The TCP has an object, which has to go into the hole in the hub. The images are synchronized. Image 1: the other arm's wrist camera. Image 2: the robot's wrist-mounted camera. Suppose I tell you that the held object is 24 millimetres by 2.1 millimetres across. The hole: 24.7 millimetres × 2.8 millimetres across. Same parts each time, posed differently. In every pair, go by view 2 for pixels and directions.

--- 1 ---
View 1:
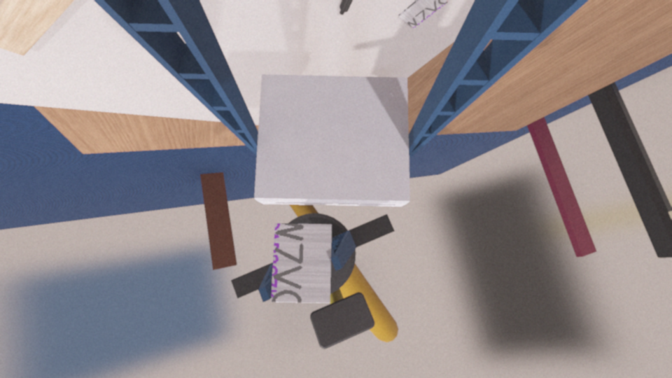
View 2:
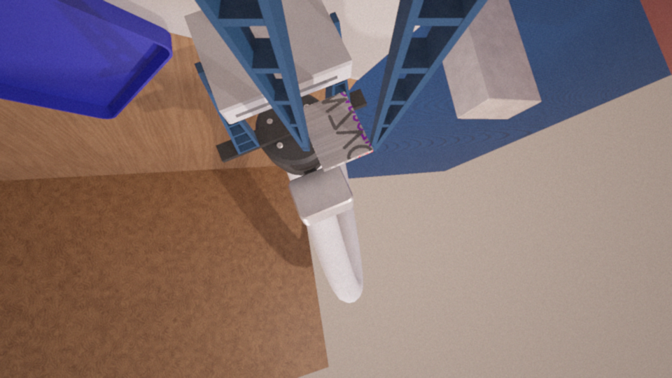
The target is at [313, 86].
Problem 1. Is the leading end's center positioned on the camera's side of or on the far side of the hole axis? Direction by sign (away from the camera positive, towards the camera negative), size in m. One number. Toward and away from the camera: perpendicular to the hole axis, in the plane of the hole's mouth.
0.0001
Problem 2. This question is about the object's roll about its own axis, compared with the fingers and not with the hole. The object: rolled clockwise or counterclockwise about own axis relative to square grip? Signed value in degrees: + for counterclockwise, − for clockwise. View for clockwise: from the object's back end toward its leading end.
-0.1
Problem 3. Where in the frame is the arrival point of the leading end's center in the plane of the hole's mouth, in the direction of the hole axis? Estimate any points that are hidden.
[313, 86]

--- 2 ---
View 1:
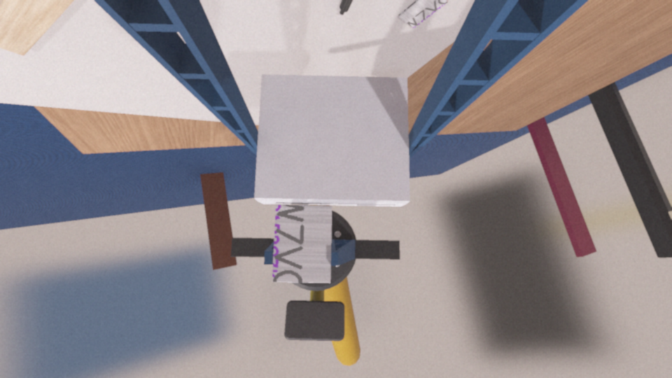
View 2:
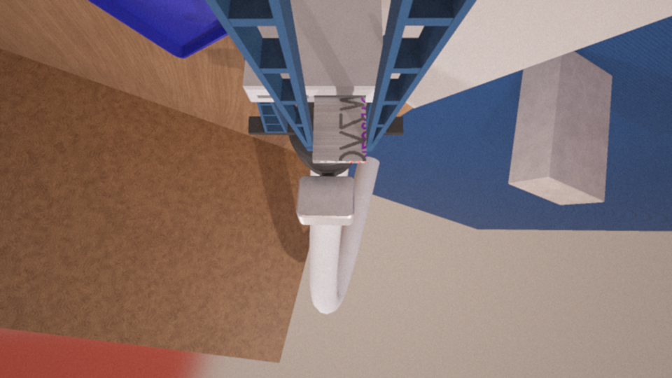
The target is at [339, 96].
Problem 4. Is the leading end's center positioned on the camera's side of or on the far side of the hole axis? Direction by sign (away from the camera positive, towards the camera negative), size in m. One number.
0.0000
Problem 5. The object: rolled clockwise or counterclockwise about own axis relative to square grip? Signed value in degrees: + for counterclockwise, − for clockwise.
0.0
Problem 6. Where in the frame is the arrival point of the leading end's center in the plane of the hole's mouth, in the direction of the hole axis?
[339, 96]

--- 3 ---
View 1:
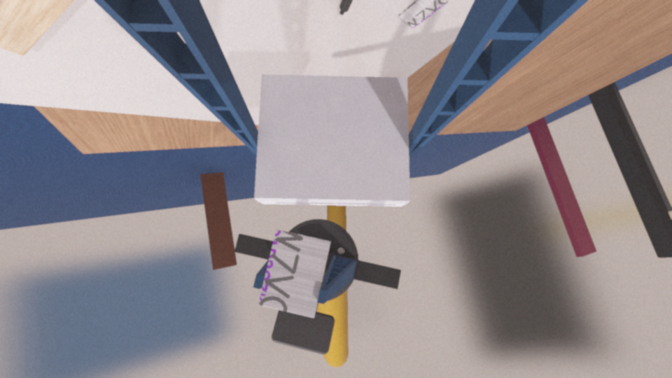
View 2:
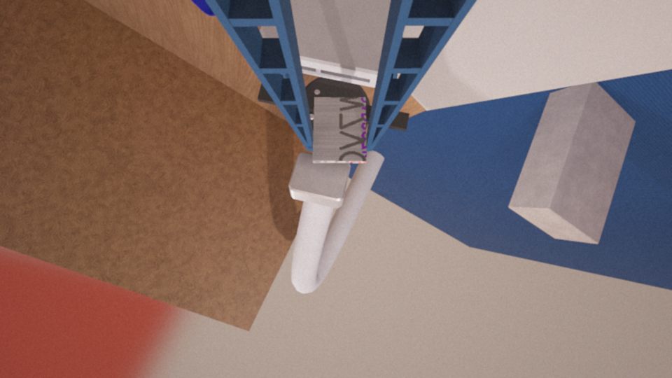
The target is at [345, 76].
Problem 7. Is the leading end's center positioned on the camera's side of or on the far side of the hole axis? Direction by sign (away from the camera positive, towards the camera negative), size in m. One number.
-0.0022
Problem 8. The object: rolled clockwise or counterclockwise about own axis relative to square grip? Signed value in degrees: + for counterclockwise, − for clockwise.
-0.7
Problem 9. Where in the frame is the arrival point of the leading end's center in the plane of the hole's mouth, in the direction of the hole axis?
[345, 73]

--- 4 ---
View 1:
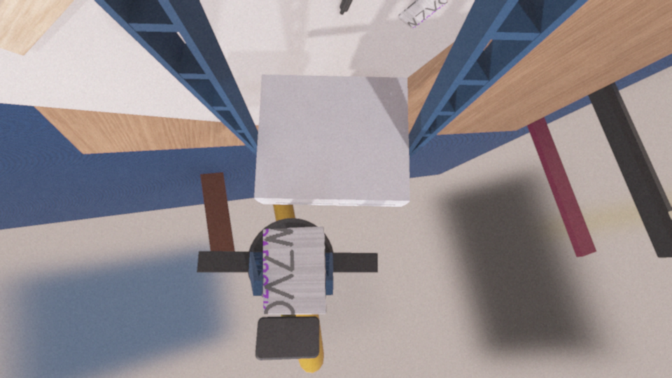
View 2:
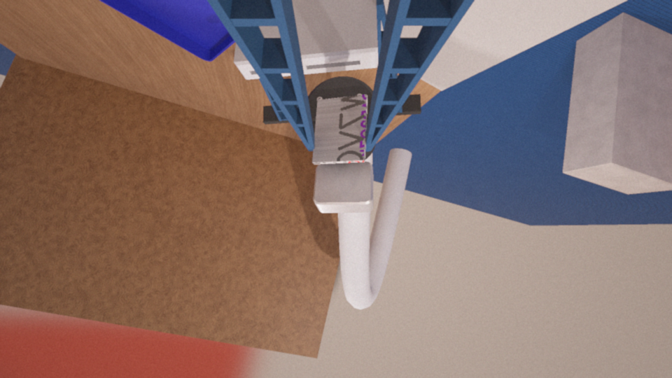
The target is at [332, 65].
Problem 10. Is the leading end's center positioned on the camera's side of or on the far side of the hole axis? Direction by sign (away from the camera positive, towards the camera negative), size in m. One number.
0.0093
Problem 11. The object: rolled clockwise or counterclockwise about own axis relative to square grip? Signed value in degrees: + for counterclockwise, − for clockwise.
16.9
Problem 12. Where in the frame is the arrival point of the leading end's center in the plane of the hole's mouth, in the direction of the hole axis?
[342, 78]

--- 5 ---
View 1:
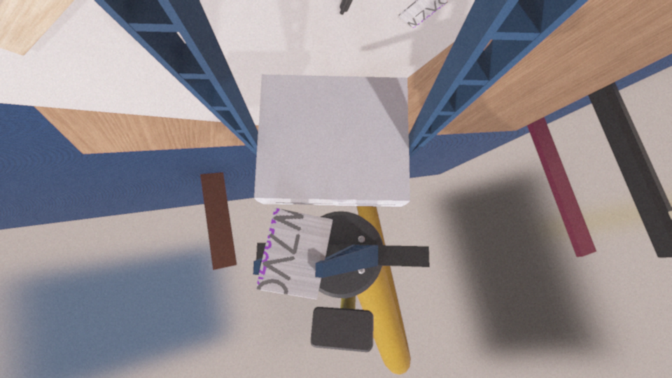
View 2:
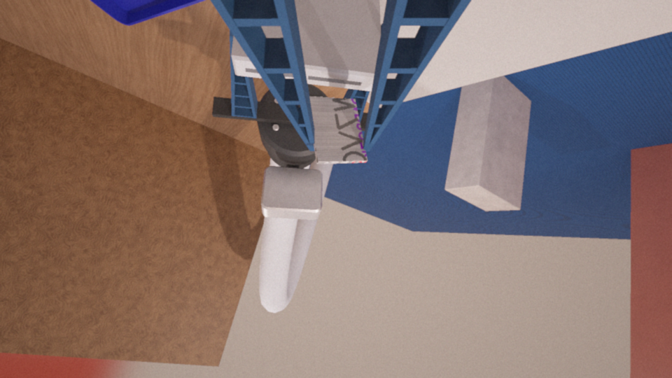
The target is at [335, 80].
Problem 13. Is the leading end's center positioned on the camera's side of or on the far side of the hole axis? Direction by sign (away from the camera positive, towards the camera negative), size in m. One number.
0.0065
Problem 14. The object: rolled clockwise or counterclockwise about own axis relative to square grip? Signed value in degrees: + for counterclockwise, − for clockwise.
-21.7
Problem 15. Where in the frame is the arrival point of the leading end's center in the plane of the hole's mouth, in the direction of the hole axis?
[331, 89]
